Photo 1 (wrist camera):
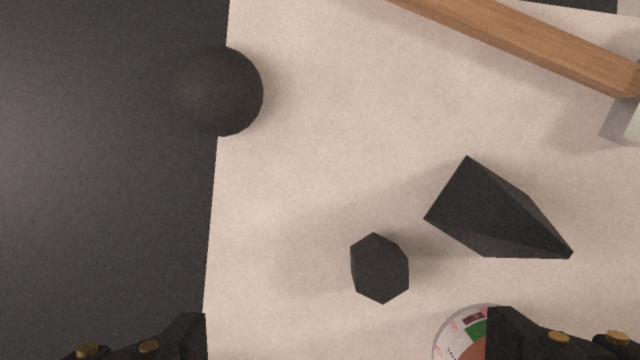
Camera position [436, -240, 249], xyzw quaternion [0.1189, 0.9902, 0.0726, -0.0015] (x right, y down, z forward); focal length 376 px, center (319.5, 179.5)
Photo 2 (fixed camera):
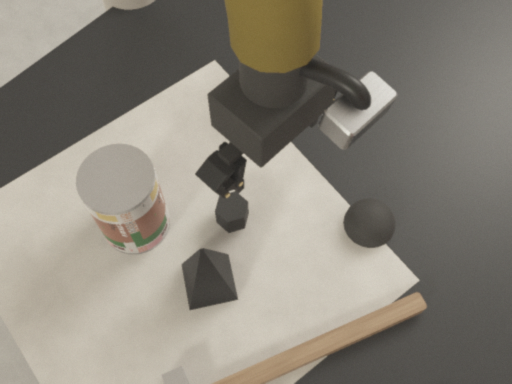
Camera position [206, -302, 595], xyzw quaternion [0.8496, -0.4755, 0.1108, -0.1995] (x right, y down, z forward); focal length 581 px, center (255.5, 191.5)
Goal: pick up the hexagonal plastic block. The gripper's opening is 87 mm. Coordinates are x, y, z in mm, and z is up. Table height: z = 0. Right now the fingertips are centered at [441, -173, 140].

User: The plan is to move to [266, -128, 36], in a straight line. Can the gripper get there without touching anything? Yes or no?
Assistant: No
